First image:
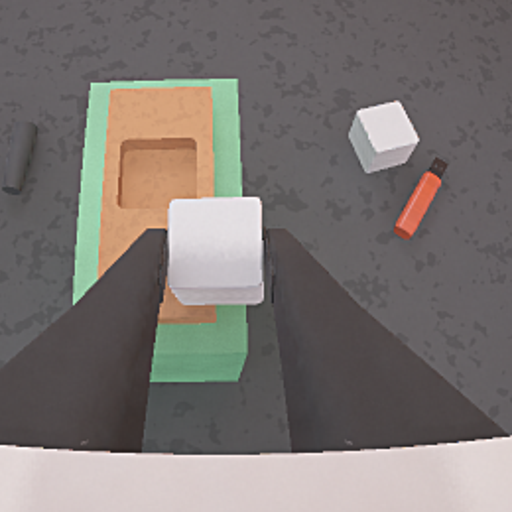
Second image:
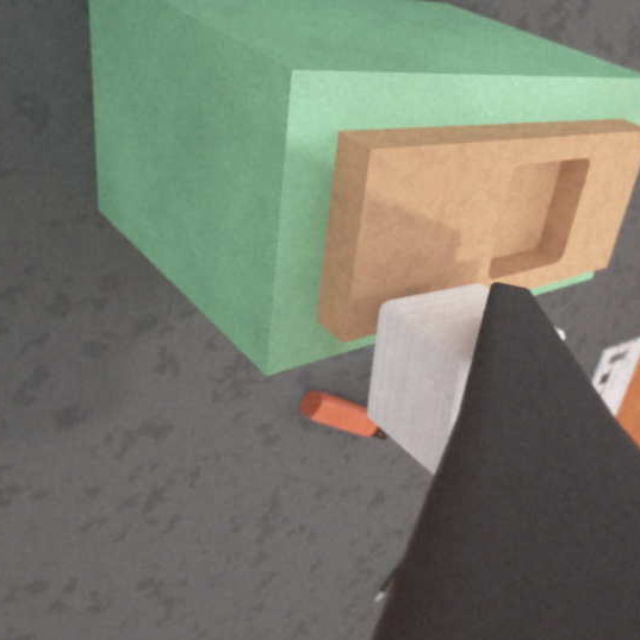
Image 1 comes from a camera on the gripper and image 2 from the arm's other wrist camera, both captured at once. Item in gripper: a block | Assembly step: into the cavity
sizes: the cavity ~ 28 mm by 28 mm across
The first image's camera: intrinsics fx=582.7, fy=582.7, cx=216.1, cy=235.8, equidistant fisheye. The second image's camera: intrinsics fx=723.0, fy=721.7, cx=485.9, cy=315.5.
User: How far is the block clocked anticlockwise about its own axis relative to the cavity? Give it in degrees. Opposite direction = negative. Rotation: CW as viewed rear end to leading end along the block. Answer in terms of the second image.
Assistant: -1

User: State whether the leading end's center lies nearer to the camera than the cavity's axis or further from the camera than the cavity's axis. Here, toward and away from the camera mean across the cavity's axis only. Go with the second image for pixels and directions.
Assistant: Nearer

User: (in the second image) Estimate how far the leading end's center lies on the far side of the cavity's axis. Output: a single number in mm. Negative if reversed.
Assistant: -19.9

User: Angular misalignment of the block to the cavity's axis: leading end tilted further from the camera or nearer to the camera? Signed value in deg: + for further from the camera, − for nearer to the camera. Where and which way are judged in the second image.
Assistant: 5

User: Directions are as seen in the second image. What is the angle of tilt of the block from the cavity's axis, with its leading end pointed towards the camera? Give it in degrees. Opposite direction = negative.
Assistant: -5

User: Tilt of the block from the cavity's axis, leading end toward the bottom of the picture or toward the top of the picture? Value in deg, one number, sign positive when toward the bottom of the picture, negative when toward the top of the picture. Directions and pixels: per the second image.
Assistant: 2

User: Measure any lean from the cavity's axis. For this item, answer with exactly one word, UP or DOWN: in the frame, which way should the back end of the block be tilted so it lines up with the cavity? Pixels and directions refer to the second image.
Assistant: DOWN
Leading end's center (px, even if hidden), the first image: [221, 263]
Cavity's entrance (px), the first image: [157, 172]
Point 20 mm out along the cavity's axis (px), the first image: [152, 144]
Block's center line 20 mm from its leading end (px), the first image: [216, 246]
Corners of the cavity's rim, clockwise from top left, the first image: [120, 139], [196, 137], [197, 207], [116, 209]
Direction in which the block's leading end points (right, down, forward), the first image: [0.08, 0.30, 0.95]
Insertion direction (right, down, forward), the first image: [0.00, 0.35, 0.94]
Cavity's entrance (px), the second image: [540, 218]
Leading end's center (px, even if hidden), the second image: [425, 349]
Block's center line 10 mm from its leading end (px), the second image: [456, 371]
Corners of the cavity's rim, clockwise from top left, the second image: [514, 165], [592, 157], [561, 261], [486, 281]
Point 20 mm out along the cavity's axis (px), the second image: [607, 254]
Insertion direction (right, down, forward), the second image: [-0.69, -0.48, 0.54]
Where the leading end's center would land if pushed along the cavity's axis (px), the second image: [404, 332]
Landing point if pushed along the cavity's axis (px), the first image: [220, 270]

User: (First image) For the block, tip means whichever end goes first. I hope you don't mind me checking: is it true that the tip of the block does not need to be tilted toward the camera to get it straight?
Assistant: No

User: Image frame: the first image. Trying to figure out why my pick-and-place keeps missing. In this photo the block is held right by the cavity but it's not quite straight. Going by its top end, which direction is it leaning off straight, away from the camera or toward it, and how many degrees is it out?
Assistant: Toward the camera, 3°
